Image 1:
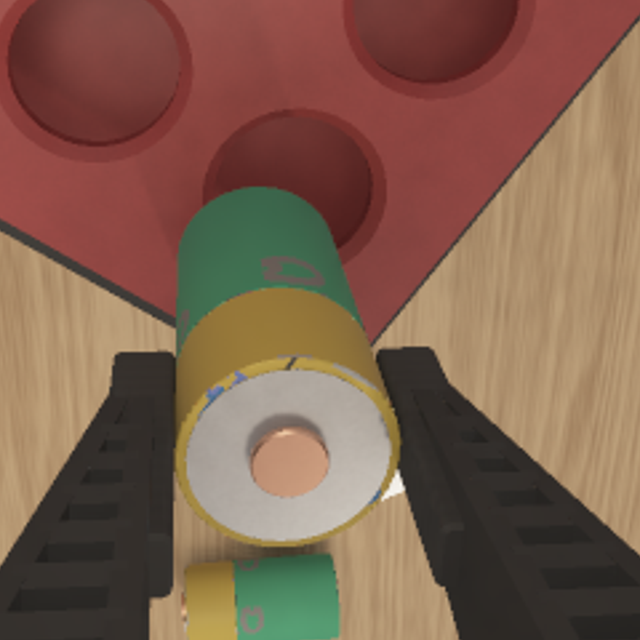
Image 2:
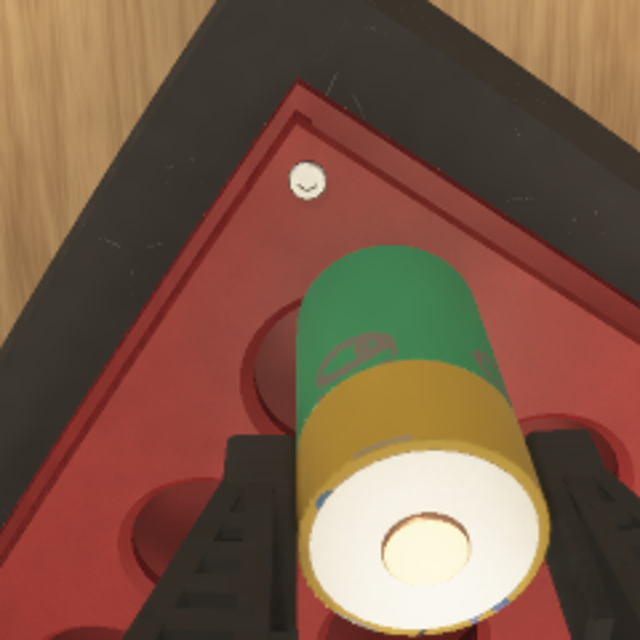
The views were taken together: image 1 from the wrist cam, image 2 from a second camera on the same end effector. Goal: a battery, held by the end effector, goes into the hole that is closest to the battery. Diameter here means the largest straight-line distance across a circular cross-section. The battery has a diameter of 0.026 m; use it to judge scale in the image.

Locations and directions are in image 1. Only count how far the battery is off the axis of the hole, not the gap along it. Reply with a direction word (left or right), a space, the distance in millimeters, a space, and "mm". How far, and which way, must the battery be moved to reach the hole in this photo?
right 8 mm
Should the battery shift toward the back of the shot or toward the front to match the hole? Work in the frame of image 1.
Toward the front
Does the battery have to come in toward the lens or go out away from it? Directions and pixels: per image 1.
in
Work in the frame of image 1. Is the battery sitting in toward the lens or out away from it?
out
